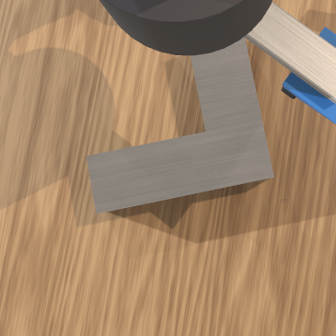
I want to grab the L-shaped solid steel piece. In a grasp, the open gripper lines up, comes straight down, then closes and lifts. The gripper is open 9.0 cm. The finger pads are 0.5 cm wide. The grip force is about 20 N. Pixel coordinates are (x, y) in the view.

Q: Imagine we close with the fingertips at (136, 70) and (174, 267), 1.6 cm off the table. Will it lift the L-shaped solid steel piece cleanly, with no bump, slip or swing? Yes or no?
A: Yes
